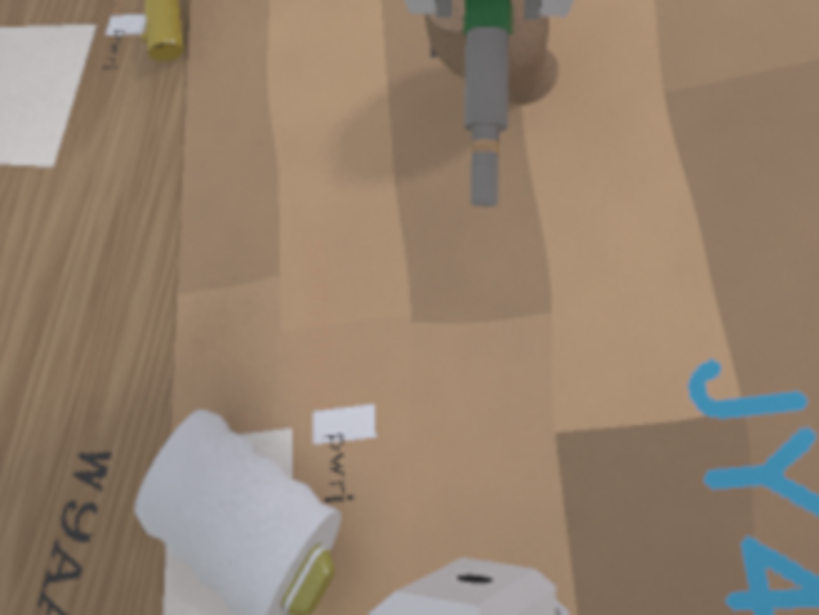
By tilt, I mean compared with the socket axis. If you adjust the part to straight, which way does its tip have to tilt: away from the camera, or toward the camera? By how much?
Away from the camera, 5 degrees
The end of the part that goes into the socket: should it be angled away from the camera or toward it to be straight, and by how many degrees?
Away from the camera, 5°
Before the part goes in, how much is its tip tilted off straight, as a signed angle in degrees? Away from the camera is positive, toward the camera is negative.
-5°
